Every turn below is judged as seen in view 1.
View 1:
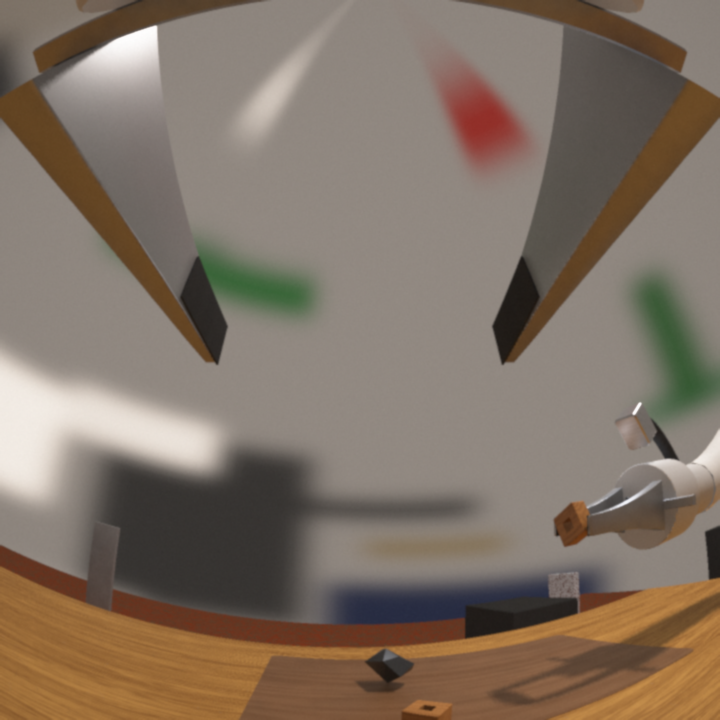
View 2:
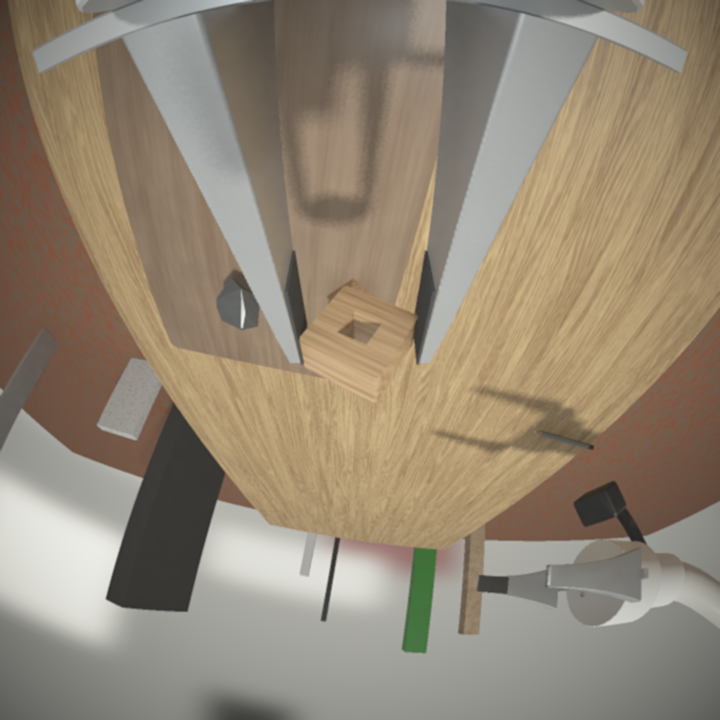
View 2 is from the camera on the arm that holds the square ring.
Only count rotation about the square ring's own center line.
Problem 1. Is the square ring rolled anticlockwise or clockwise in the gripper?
anticlockwise
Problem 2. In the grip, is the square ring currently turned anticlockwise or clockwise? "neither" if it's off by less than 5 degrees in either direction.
anticlockwise
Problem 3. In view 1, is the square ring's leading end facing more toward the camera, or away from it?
toward
